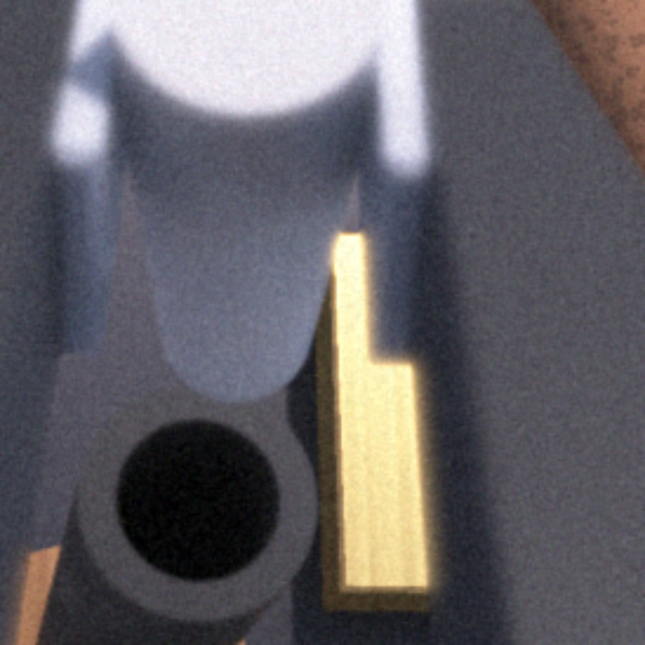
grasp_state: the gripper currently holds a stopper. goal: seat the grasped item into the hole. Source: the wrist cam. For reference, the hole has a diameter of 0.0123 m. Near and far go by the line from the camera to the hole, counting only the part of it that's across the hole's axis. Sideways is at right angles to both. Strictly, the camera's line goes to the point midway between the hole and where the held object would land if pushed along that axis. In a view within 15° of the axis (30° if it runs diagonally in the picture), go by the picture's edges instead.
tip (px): (236, 330)
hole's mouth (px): (198, 499)
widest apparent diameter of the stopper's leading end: 149 px
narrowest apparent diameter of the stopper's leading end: 139 px
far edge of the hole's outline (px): (231, 427)
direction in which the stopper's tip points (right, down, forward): [-0.02, 0.39, 0.92]
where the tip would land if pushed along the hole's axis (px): (196, 422)
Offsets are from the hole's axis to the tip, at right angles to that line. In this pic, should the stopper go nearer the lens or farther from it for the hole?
Nearer
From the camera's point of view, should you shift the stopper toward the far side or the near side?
The near side
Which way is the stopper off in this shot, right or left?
It's off to the left.
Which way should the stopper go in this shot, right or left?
It should go right.
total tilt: 7°
